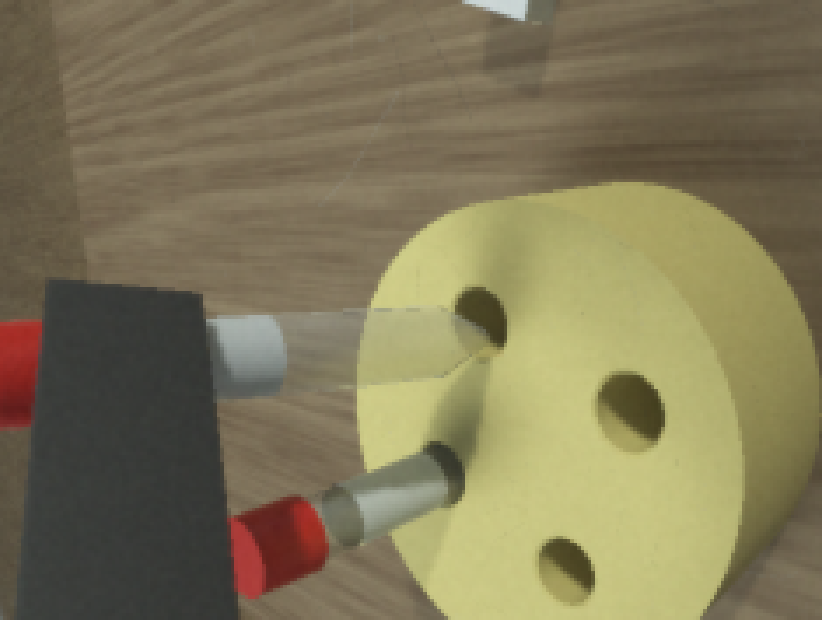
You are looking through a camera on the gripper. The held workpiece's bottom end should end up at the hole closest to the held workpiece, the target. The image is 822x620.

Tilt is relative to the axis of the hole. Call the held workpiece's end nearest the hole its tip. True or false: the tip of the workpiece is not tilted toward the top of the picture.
True
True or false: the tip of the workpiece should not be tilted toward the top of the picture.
False
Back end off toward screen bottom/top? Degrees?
Toward screen top, 9.4°
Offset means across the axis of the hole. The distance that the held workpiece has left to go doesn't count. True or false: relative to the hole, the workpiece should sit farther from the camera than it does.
True
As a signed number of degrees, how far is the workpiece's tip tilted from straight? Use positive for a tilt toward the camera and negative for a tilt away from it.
+6.0°
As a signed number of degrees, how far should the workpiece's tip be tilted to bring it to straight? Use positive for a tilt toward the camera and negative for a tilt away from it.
-6.0°
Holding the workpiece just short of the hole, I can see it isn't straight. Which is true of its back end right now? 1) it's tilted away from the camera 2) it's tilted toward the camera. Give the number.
1
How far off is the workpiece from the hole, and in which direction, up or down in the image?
3 mm down
